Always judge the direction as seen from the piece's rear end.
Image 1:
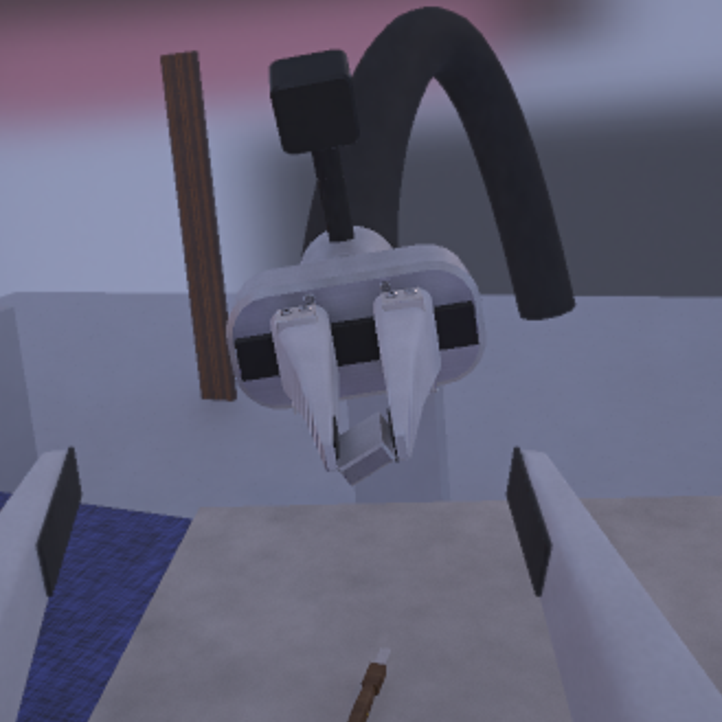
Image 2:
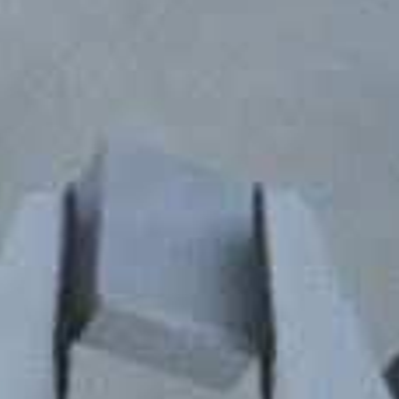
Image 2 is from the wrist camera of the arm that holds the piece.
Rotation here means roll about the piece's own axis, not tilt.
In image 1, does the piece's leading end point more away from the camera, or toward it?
Toward

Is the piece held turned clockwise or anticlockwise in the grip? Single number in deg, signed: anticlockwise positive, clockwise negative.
-25

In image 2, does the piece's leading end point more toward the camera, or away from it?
Away
